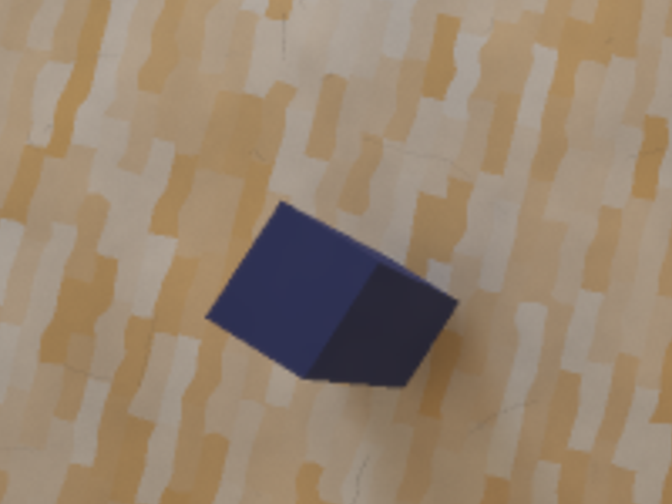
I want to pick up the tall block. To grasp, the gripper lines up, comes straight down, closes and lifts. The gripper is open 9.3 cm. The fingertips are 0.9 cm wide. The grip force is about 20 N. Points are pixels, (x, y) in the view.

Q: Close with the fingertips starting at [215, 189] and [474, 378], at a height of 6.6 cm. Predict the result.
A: It's held firmly, and lifts cleanly.
